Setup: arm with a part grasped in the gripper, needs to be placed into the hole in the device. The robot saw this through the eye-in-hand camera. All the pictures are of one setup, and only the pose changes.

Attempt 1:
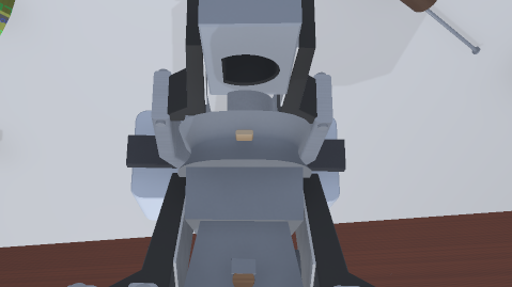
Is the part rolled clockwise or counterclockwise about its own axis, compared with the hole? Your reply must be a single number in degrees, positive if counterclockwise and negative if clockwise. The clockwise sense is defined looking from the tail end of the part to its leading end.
0.0
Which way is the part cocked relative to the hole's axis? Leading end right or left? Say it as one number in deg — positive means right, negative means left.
0.0
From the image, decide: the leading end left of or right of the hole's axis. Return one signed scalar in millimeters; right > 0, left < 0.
0.0
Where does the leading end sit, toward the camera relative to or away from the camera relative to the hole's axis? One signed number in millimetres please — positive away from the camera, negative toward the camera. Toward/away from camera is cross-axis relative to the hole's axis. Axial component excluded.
0.0
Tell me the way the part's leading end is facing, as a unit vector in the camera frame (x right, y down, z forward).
[0.01, -0.98, 0.18]

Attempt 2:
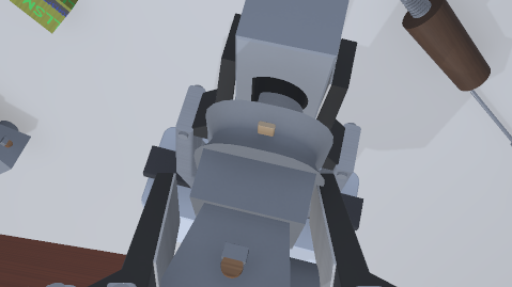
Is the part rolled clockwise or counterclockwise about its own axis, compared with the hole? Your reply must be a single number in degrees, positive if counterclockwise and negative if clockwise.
0.0
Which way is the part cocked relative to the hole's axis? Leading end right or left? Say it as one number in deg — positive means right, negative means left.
0.0
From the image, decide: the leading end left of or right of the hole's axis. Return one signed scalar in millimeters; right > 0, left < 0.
1.6
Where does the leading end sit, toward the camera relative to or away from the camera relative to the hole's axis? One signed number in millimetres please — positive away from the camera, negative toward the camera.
2.1
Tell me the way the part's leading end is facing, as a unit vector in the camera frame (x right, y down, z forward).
[0.25, -0.93, 0.26]
